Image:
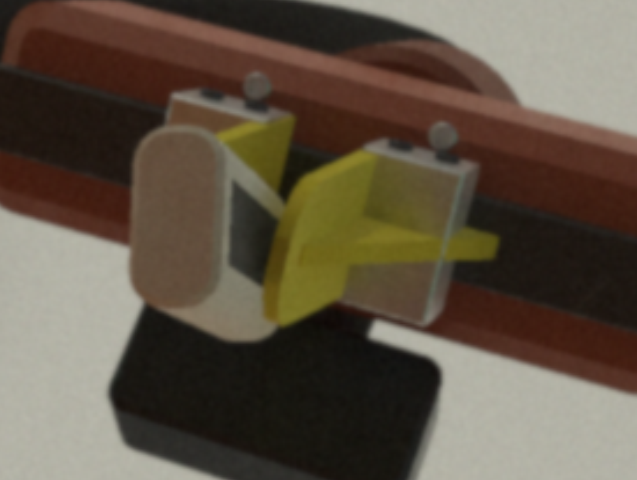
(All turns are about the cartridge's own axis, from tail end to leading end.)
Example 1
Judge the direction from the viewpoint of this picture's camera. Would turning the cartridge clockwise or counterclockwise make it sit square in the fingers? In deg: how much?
clockwise, 15 degrees
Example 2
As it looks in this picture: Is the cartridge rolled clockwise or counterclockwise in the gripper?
counterclockwise
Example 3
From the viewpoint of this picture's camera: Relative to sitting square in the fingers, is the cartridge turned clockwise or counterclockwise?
counterclockwise
